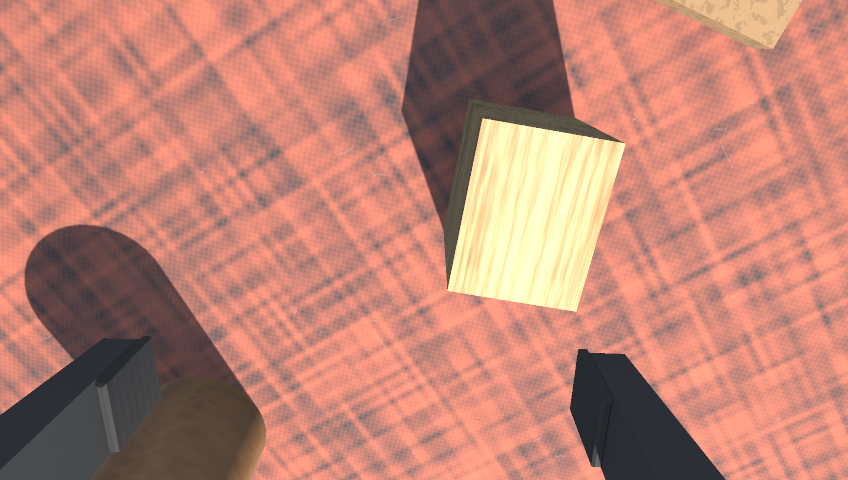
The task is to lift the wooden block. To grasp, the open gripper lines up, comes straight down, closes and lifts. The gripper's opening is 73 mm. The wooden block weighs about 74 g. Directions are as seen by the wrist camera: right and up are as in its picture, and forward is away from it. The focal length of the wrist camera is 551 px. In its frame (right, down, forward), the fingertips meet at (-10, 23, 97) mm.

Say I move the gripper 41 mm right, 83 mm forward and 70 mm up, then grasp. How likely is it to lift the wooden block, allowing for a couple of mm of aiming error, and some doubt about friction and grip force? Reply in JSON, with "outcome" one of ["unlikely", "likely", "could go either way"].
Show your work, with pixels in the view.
Open fingertips: (404, 92) and (628, 99)
Their height above the table: 26 mm
Way in: clear.
The fingers overlap it by 31 mm from their tips.
They meet a corner or a slope.
That's too steep for friction to hold.
Answer: {"outcome": "unlikely"}

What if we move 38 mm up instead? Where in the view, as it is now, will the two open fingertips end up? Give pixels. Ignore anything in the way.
(157, 147) and (573, 159)

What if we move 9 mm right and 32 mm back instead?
(97, 429) and (722, 449)
